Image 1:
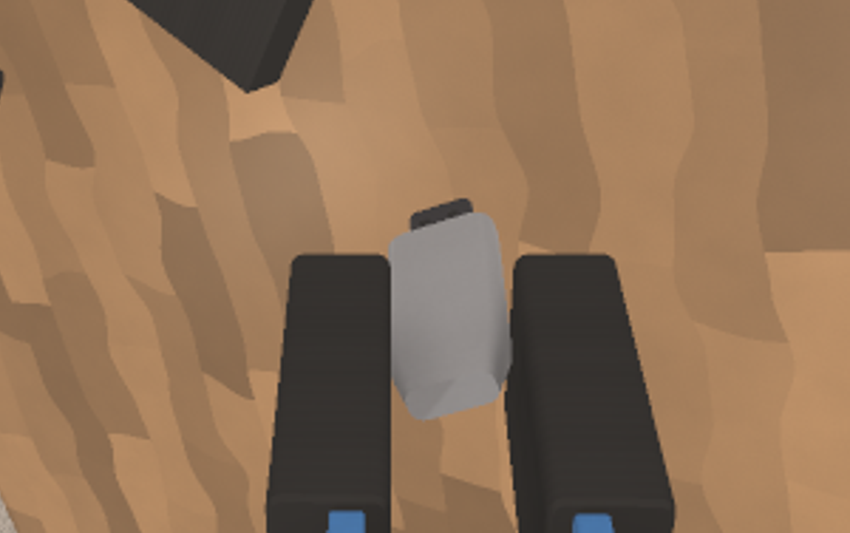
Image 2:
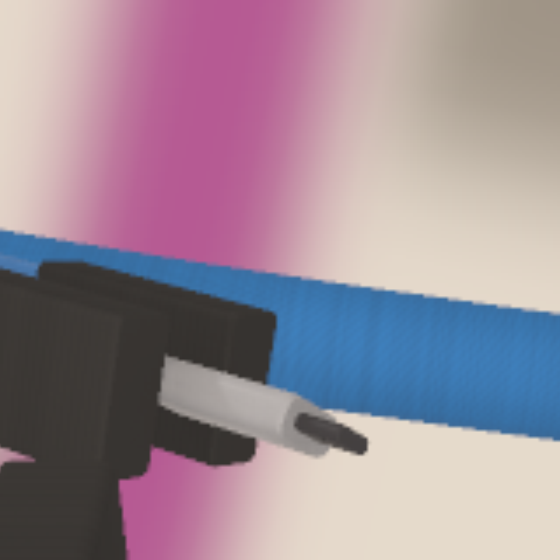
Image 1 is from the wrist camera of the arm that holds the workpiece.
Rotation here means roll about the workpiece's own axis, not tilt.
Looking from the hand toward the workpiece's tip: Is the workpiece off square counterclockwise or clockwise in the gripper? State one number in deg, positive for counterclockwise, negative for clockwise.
20
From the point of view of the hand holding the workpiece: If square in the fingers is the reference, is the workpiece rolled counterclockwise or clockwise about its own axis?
Counterclockwise
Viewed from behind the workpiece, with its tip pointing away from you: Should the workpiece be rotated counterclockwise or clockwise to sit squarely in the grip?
Clockwise
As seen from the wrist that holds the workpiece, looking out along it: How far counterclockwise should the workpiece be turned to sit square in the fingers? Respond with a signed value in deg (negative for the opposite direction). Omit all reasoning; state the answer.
-20
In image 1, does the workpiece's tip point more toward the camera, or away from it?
Away
